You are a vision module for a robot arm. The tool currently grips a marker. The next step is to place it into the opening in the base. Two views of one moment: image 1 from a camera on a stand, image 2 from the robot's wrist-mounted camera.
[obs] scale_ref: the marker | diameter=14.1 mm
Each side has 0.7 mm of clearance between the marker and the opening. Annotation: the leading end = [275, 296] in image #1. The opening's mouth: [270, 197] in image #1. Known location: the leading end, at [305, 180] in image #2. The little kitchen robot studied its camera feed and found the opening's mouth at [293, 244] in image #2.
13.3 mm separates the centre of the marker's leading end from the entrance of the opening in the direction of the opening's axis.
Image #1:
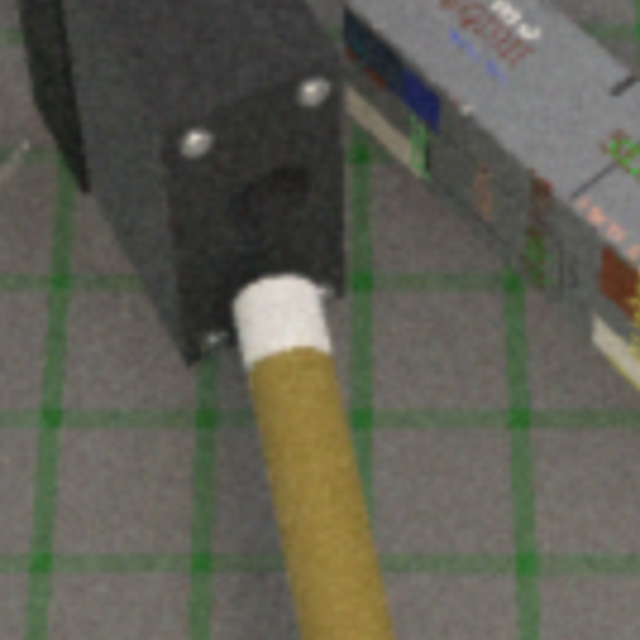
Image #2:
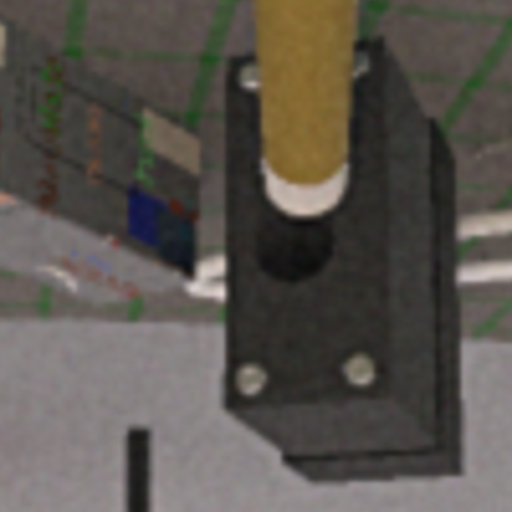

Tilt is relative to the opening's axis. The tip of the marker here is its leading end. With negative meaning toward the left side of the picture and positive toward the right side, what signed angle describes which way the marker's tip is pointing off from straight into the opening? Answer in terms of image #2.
-16.0°

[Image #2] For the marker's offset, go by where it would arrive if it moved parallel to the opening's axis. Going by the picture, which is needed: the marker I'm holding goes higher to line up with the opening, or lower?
lower

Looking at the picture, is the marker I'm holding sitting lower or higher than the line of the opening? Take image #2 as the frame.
higher

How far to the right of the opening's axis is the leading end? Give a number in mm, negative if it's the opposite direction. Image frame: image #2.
6.0
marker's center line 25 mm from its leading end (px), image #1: [303, 430]
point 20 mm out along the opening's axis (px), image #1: [325, 291]
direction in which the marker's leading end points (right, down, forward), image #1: [-0.17, -0.77, 0.62]
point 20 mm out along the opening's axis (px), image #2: [261, 206]
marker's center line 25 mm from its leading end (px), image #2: [305, 122]
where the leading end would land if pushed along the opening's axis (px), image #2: [325, 207]
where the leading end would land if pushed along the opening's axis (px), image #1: [239, 233]
